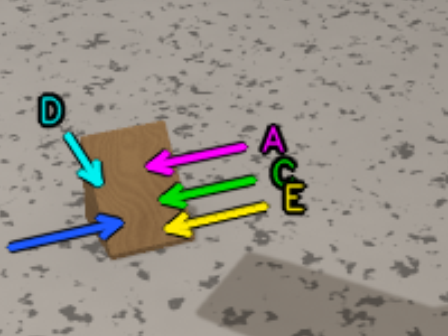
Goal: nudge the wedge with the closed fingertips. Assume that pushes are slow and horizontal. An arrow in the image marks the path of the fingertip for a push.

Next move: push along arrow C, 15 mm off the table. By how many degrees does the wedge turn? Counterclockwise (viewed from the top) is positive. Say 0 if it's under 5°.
-21
